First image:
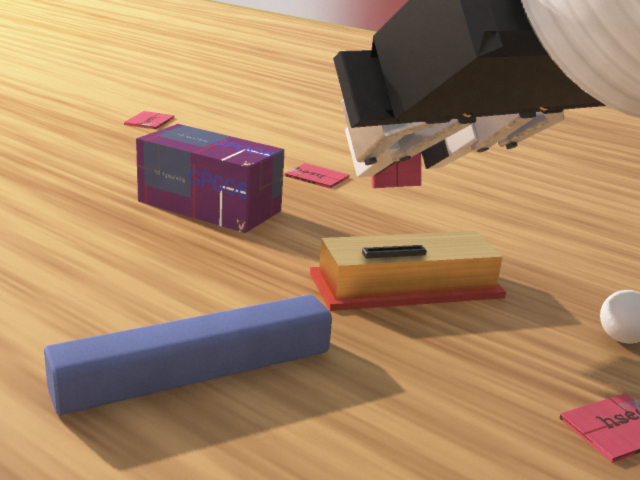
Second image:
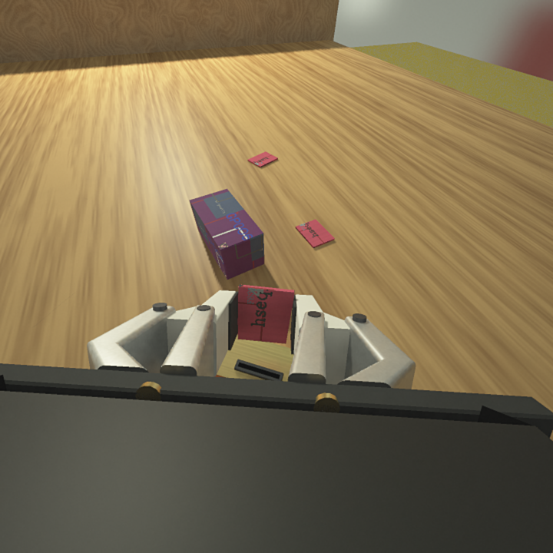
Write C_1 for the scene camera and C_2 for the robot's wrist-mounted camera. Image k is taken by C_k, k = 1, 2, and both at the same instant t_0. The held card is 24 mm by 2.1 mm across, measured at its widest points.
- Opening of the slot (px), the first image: x=394, y=248
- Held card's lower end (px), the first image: x=397, y=186
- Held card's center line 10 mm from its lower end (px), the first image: x=396, y=163
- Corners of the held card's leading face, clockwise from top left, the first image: x=371, y=188, x=418, y=185, x=421, y=185, x=374, y=188
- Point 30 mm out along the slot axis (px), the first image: x=403, y=183
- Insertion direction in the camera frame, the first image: [-0.07, 0.90, 0.42]
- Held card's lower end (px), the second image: x=262, y=340
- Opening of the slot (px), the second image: x=258, y=370
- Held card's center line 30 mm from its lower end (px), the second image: x=266, y=292
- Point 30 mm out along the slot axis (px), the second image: x=256, y=349
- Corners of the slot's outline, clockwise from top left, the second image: x=239, y=362, x=280, y=374, x=279, y=379, x=237, y=366
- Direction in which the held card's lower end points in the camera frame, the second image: [-0.10, 0.83, 0.55]
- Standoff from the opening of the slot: 26 mm
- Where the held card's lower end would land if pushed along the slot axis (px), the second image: x=263, y=359
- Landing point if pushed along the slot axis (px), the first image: x=390, y=241
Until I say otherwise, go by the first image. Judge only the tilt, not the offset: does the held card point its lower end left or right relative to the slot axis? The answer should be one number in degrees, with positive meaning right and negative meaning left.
8
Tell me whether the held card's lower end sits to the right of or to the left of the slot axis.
Left
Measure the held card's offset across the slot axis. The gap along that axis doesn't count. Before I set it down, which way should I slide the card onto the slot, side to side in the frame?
Right
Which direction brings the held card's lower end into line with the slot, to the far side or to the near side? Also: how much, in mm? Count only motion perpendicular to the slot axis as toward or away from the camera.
Near side, 7 mm
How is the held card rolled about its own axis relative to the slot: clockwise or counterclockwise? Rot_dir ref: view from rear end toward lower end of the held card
Counterclockwise
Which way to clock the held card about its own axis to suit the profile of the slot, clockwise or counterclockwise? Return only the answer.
Clockwise
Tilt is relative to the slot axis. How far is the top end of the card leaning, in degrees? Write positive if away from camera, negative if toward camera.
+17°
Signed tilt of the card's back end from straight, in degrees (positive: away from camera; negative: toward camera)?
+17°
